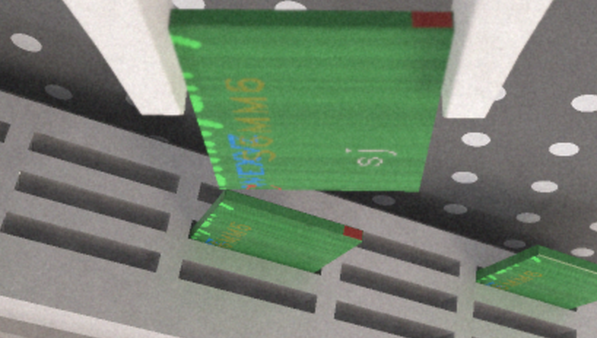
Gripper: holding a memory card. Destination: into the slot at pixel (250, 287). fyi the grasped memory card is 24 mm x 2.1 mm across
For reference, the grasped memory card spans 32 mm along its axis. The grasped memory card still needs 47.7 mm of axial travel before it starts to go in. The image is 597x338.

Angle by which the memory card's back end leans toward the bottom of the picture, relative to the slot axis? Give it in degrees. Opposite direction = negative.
-4
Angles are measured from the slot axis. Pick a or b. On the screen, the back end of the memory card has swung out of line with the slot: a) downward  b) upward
b
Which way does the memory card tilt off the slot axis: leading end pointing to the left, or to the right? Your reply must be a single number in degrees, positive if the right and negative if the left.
24
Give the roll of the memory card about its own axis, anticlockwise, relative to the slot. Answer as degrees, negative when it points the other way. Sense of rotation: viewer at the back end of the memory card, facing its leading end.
7
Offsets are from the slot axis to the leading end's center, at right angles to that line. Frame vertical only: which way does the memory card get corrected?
Toward the bottom
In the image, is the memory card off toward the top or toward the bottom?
Top
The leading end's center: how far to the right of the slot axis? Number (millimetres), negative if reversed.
-6.6
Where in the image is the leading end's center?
(319, 183)
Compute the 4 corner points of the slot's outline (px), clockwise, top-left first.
(182, 258), (317, 295), (314, 314), (178, 278)
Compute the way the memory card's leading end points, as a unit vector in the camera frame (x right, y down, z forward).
[0.00, 0.42, 0.91]
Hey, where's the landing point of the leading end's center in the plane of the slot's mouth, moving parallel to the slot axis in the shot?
(214, 276)
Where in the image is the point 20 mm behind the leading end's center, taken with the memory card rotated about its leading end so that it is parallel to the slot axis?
(396, 114)
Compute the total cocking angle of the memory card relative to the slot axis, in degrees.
24
